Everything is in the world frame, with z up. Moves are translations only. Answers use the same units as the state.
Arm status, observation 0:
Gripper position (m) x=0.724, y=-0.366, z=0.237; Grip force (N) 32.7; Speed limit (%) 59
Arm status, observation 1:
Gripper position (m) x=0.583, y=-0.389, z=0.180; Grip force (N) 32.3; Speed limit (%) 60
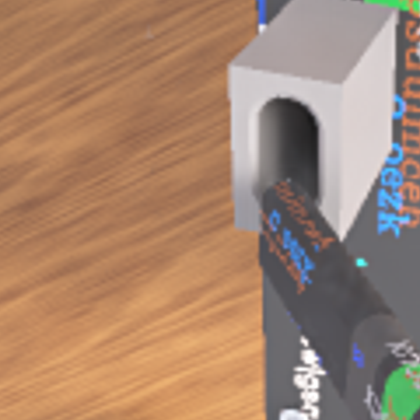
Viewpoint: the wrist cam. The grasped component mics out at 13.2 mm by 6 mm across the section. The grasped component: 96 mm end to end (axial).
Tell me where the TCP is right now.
x=0.583, y=-0.389, z=0.180
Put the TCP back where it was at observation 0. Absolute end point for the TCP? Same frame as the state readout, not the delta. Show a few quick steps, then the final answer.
Now at x=0.583, y=-0.389, z=0.180
Move by x=0.141, y=0.023, z=0.057
x: 0.583 + 0.141 = 0.724
y: -0.389 + 0.023 = -0.366
z: 0.180 + 0.057 = 0.237
Final answer: x=0.724, y=-0.366, z=0.237
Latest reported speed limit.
60%
